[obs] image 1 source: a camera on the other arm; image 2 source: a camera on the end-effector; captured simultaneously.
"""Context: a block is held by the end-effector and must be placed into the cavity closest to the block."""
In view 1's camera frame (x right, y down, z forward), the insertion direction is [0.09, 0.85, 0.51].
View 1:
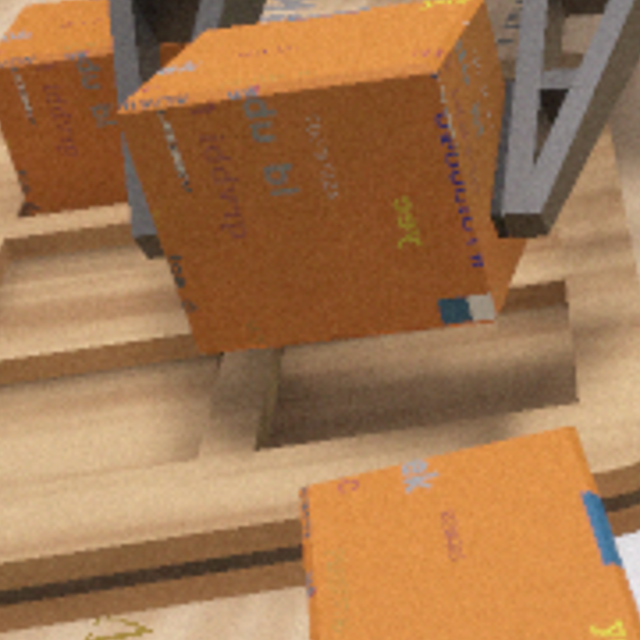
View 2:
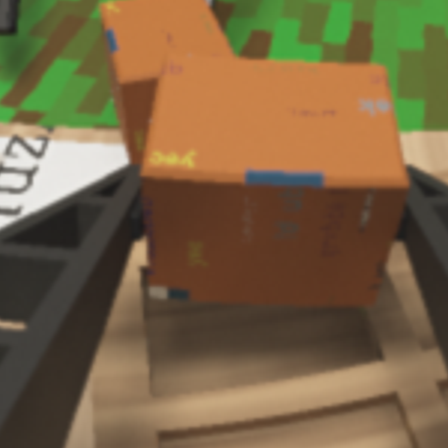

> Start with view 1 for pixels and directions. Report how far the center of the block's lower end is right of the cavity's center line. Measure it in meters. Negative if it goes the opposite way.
-0.003
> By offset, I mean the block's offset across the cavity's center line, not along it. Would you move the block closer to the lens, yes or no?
No
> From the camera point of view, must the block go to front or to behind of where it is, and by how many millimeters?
To behind, 5 mm
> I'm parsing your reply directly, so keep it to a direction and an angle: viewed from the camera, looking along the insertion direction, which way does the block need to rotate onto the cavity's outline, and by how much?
counterclockwise 11°
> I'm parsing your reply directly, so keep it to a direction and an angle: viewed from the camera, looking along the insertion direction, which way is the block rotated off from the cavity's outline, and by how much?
clockwise 11°
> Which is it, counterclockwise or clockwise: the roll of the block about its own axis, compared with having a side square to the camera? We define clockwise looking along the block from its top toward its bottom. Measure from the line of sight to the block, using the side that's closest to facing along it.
Clockwise
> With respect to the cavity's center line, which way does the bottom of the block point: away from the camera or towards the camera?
Towards
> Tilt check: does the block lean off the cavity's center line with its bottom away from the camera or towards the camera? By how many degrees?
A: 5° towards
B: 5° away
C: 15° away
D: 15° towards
A
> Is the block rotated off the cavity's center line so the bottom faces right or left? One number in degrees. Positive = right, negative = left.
3
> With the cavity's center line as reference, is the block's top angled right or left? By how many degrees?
Left, 3°
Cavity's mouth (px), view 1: (420, 359)
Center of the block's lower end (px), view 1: (377, 289)
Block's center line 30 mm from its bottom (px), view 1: (314, 67)
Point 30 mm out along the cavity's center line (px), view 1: (377, 161)
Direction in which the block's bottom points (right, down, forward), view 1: [0.16, 0.88, 0.44]
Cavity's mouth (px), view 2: (254, 314)
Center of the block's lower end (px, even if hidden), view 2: (263, 244)
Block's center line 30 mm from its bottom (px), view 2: (275, 126)
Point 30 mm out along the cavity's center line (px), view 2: (250, 206)
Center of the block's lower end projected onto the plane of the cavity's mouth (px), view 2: (264, 292)
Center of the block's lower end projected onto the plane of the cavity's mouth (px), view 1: (398, 382)
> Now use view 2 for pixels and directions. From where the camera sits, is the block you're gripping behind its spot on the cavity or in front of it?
Behind
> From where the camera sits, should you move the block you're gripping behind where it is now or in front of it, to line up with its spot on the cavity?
In front
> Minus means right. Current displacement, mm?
-2 mm
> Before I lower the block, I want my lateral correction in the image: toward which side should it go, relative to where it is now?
The left.
